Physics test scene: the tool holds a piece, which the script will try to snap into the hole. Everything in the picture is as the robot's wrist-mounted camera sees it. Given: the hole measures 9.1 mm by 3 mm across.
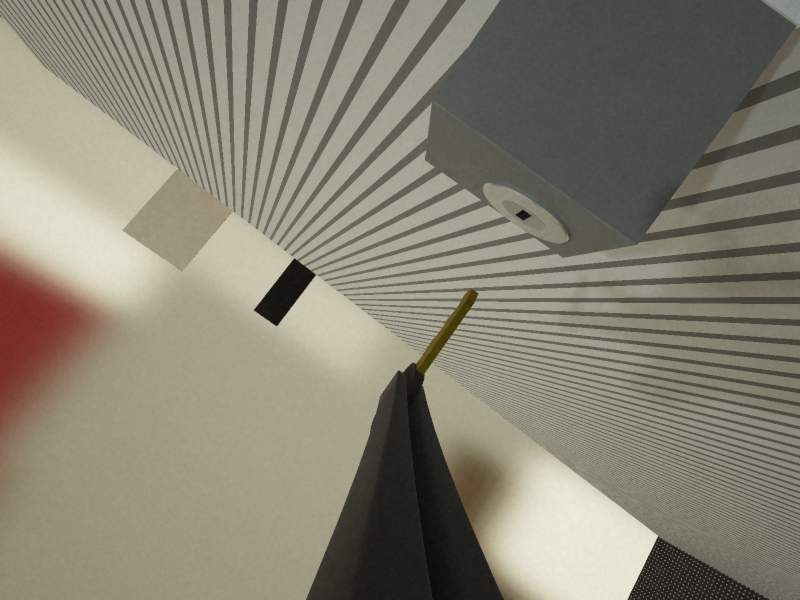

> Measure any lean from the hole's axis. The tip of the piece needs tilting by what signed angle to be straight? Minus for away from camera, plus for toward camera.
-3°

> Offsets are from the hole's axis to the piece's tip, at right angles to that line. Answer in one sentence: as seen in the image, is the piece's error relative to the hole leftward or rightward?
Its error is rightward.
